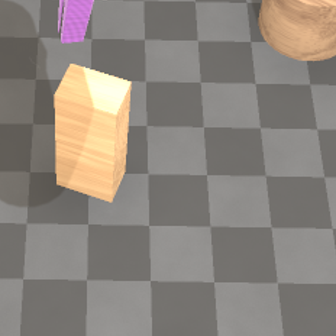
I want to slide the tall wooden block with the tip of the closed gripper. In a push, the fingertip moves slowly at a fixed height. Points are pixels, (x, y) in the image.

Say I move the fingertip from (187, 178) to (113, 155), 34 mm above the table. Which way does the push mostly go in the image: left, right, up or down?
left

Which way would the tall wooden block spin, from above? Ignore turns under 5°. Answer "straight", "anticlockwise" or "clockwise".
straight
